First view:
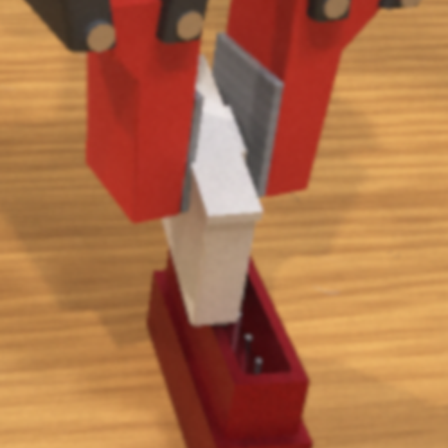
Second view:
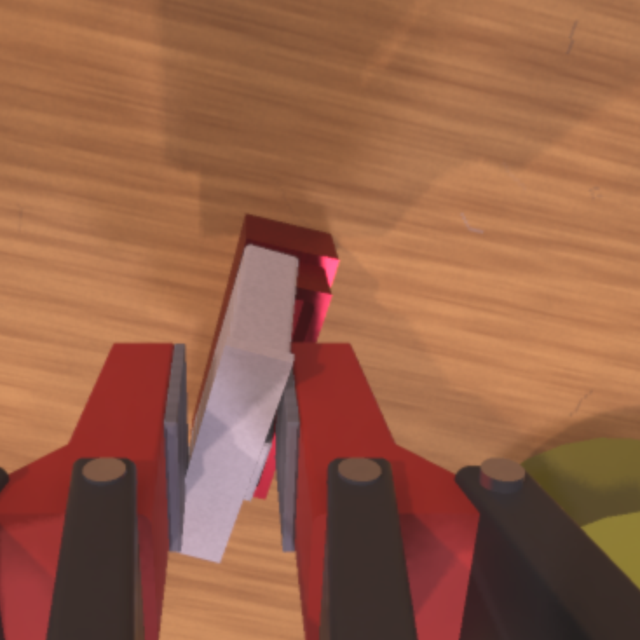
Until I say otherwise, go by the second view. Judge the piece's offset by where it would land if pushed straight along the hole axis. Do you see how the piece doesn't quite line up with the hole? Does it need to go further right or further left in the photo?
It needs to go further right.
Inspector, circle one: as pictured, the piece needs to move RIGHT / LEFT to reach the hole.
Right
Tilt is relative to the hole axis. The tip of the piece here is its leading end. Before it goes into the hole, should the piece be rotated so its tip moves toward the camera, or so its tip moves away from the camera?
It should be rotated so its tip moves away from the camera.
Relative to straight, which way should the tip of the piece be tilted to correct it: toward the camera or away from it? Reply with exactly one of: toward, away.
away
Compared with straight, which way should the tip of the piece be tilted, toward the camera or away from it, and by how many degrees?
Away from the camera, 8.3°
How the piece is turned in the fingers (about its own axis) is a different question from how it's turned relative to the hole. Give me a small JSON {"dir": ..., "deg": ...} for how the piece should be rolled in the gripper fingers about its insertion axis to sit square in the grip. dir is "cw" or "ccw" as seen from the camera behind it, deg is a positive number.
{"dir": "ccw", "deg": 13.9}
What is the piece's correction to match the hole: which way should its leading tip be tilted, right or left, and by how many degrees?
Left, 6.3 degrees
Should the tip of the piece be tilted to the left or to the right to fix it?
The tip should be tilted to the left.
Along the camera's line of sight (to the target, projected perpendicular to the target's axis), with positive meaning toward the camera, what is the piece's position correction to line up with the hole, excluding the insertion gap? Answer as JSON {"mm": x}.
{"mm": -12}
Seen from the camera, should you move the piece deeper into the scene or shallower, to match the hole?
Deeper
